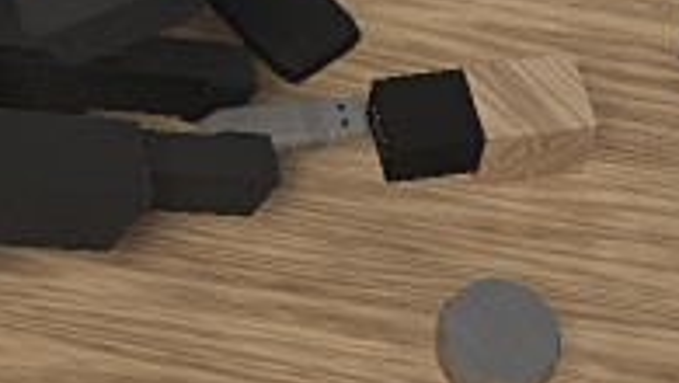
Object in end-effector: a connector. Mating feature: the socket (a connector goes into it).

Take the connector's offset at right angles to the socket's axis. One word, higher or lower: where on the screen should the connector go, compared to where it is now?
lower
